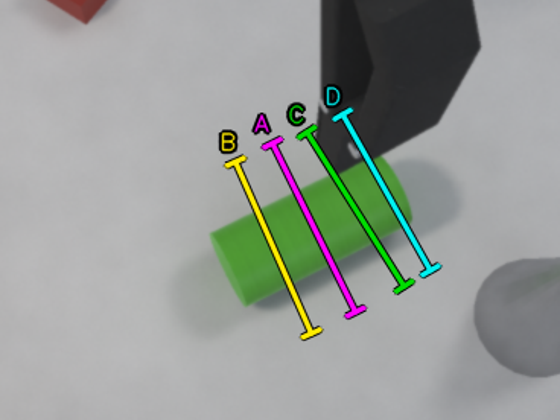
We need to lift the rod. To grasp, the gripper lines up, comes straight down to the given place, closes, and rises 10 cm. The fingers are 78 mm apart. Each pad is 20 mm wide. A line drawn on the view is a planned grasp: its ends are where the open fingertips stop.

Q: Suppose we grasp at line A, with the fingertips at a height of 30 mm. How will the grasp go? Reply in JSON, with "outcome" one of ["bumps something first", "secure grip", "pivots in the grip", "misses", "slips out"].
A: {"outcome": "slips out"}
